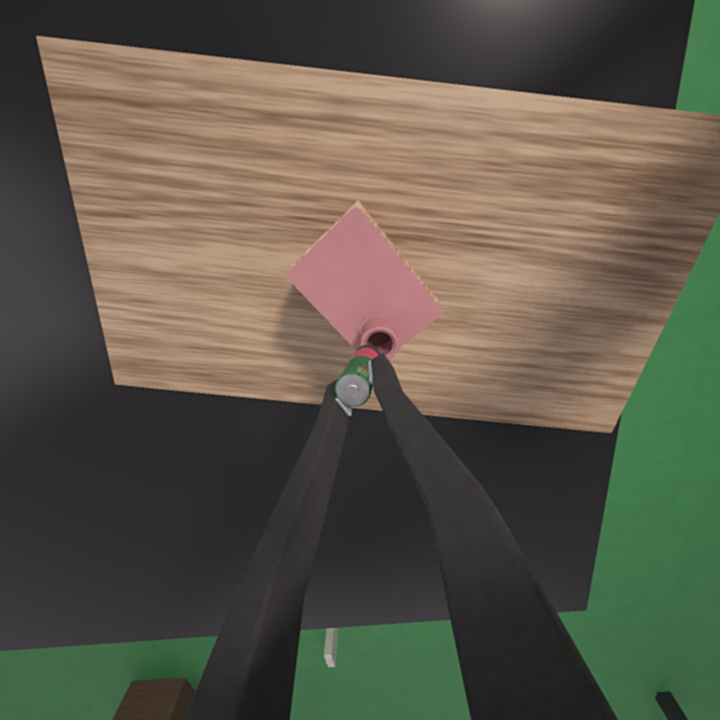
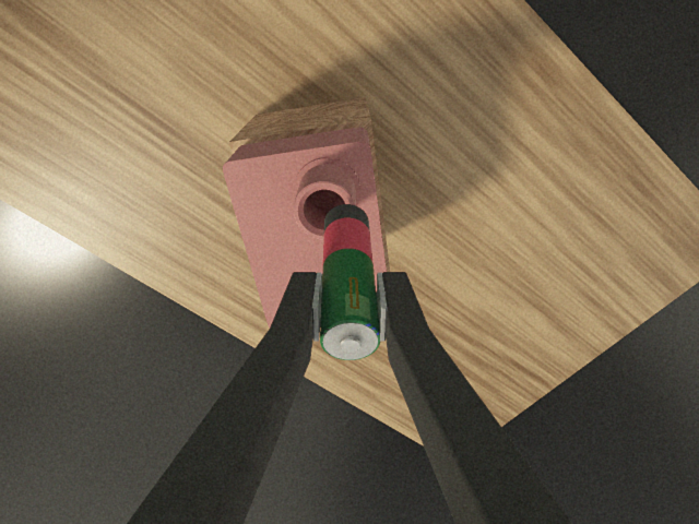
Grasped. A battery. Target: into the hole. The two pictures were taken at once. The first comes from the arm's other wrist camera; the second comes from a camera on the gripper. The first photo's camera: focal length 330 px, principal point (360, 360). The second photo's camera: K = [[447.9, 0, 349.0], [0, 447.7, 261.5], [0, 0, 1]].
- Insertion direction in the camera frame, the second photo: [0.00, -0.47, 0.88]
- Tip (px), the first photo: (367, 357)
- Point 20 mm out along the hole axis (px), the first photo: (380, 360)
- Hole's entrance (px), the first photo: (379, 345)
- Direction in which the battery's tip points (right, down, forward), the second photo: [-0.02, -0.63, 0.78]
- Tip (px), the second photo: (346, 222)
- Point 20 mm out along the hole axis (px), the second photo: (321, 237)
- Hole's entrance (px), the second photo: (324, 212)
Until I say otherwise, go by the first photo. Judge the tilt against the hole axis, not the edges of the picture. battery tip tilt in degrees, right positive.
6
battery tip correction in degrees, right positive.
-6
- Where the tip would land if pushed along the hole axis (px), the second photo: (346, 213)
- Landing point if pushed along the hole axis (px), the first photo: (367, 351)
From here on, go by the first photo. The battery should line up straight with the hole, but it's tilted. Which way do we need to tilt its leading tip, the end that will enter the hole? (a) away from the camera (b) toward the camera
b
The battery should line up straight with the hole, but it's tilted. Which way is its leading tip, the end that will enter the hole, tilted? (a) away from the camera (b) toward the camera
a
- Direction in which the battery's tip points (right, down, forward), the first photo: [0.14, -0.26, 0.96]
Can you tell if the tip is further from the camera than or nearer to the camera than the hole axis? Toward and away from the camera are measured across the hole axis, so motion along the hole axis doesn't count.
Further
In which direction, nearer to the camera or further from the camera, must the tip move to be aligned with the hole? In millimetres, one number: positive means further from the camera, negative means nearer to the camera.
-3.4
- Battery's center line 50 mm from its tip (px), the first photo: (352, 390)
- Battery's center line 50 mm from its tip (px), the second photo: (350, 342)
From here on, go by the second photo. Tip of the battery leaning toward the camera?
Yes
